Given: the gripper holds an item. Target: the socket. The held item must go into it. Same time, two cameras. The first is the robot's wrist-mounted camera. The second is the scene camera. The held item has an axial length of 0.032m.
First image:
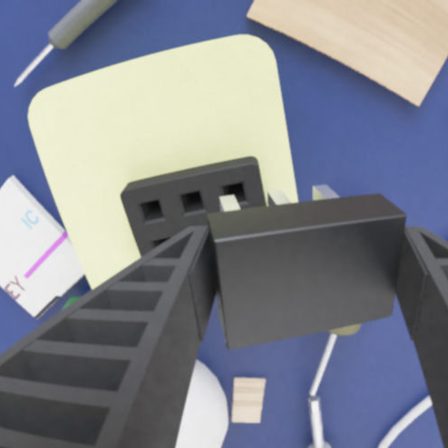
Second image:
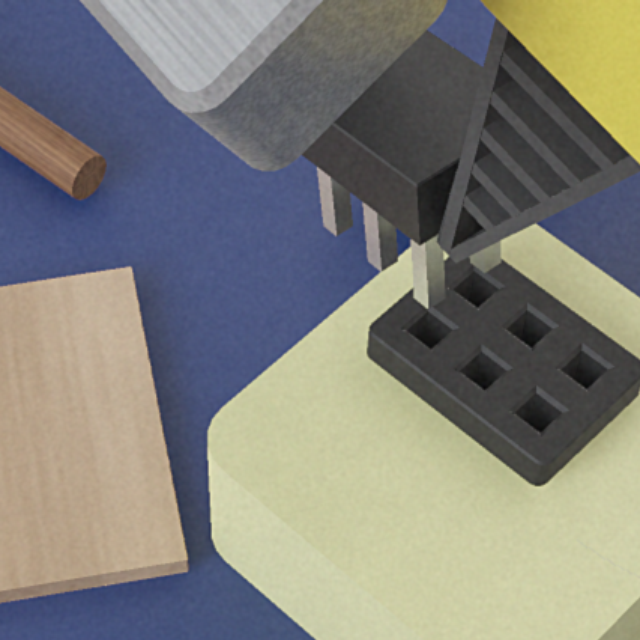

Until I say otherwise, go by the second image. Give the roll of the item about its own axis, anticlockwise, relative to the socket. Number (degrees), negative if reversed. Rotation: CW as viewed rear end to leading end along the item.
-8
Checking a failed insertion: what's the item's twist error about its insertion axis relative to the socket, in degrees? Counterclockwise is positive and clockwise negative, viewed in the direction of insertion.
-8°
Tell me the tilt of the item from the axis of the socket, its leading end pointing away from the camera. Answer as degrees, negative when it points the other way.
-7
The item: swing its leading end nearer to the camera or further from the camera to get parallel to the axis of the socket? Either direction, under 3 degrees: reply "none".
Further
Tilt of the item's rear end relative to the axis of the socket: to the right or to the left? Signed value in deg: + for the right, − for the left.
-8
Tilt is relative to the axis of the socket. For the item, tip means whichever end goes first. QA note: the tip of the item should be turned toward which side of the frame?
Left
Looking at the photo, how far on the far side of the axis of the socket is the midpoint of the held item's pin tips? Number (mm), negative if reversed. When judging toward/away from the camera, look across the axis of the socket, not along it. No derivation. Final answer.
11.3
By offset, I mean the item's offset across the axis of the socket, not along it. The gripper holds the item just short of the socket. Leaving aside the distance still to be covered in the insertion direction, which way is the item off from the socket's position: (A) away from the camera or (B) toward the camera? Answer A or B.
A
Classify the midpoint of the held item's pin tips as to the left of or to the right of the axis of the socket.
Left
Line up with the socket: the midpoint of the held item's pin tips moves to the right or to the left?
Right
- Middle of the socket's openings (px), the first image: (197, 222)
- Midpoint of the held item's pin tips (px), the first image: (275, 218)
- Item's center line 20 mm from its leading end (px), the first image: (298, 255)
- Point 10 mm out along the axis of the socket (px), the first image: (193, 238)
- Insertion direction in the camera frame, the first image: [-0.11, -0.51, 0.85]
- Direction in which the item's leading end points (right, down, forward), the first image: [-0.29, -0.49, 0.82]
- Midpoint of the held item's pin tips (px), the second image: (410, 243)
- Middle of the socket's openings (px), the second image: (506, 347)
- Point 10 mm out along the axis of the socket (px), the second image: (514, 311)
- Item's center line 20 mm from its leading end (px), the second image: (405, 150)
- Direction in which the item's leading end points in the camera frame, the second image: [0.13, 0.60, 0.79]
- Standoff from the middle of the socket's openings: 9.2 mm
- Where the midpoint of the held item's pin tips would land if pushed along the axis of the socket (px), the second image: (406, 278)
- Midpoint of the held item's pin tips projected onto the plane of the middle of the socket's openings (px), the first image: (272, 204)
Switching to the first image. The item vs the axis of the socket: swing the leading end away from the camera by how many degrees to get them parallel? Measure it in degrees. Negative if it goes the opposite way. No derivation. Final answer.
-1
